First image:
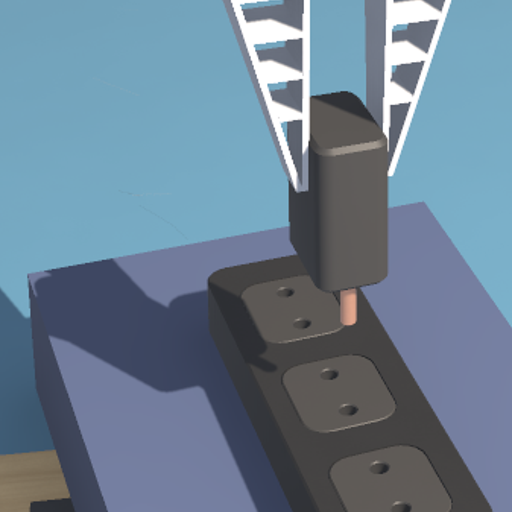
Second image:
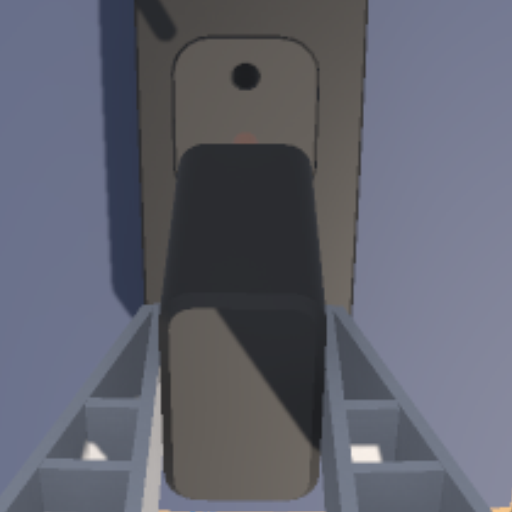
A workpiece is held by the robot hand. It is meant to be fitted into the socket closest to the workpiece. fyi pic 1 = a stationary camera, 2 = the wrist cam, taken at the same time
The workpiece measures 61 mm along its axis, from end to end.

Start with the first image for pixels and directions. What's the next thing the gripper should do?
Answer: It's lined up and straight, so push it straight in.
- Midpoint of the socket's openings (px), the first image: [338, 391]
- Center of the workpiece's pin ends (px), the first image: [338, 305]
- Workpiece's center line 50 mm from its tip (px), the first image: [337, 154]
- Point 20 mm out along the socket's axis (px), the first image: [338, 335]
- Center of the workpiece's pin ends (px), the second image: [245, 192]
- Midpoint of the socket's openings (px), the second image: [245, 121]
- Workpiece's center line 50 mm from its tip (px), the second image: [242, 360]
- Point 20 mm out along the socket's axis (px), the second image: [244, 166]
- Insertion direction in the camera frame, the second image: [0.00, -0.37, 0.93]
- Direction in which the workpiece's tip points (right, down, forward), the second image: [0.01, -0.37, 0.93]
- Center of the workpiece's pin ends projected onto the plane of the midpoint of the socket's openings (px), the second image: [245, 121]
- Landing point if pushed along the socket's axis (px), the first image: [338, 391]
